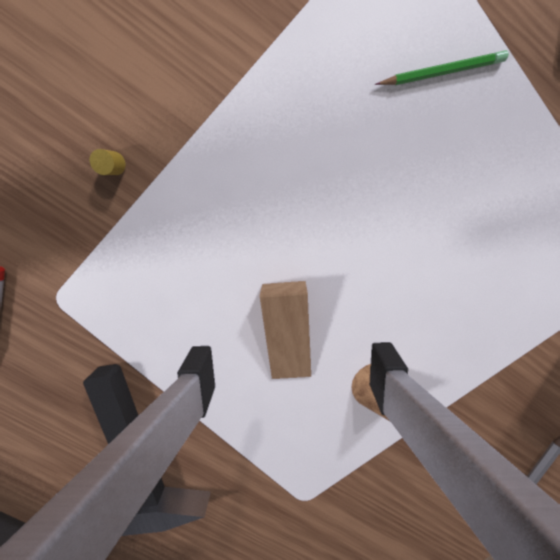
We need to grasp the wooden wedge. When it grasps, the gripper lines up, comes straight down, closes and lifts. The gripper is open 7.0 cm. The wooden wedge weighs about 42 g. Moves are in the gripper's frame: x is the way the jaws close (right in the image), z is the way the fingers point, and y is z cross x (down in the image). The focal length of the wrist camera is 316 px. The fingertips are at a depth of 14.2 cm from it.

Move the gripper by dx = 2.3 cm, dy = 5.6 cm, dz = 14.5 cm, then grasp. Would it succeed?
No
